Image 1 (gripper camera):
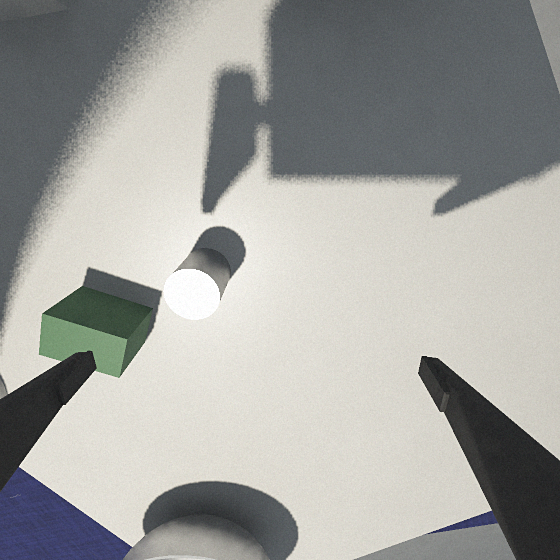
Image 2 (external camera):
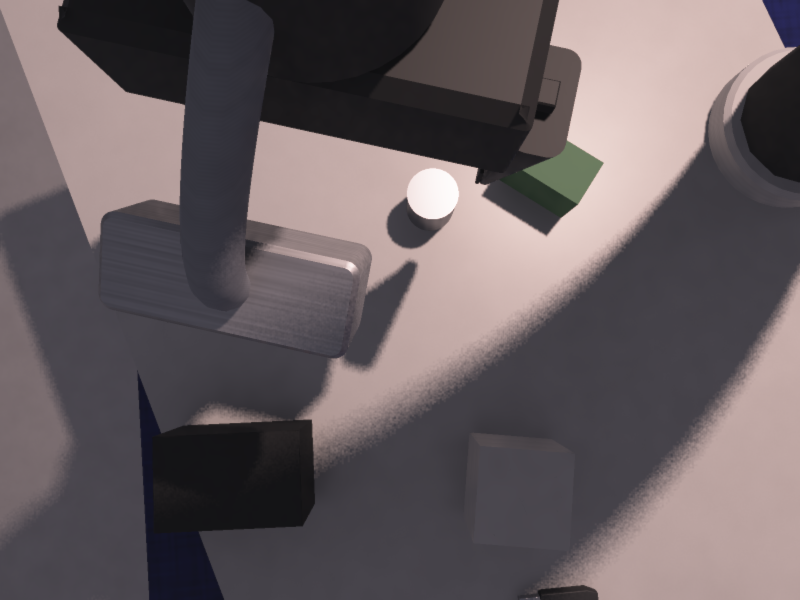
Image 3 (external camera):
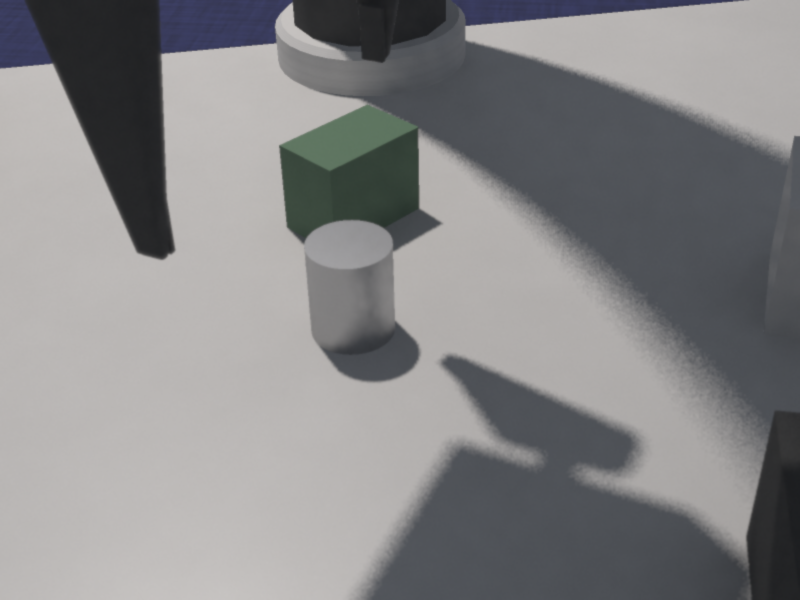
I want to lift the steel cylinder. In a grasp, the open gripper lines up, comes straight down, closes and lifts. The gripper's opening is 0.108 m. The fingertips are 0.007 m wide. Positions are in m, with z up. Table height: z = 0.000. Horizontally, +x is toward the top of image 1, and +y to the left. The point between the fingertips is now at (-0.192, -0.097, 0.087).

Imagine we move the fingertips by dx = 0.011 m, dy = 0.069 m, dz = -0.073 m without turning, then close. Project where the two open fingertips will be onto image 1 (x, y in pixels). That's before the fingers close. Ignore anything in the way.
(39, 256) and (240, 258)

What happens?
A finger catches its edge, and pushes it aside.
